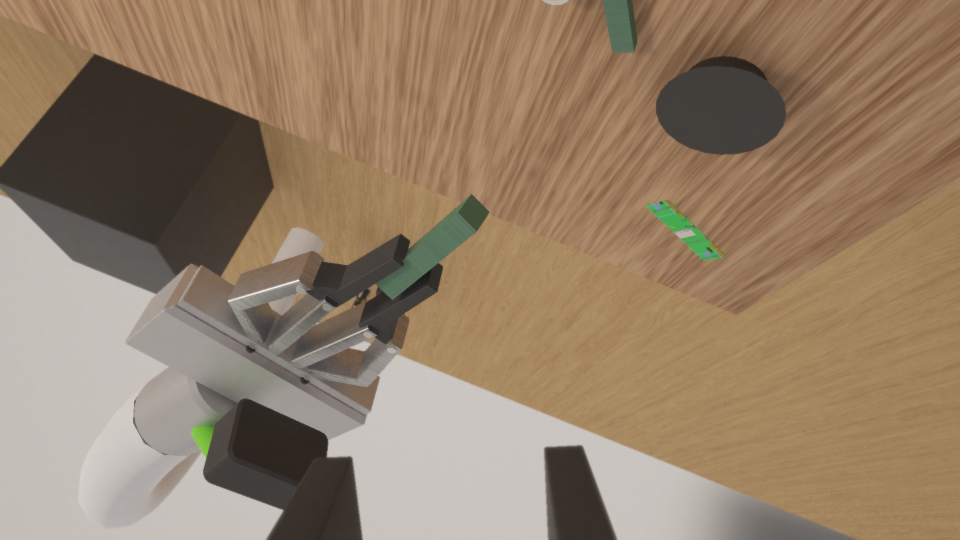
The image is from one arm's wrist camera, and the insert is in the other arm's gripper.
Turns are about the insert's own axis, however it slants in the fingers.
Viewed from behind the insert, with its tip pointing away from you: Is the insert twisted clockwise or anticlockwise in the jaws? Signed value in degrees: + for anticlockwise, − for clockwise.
16
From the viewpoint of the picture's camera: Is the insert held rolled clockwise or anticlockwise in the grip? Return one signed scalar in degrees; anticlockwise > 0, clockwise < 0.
-16
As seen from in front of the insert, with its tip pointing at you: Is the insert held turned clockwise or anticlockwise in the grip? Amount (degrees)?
clockwise, 16 degrees
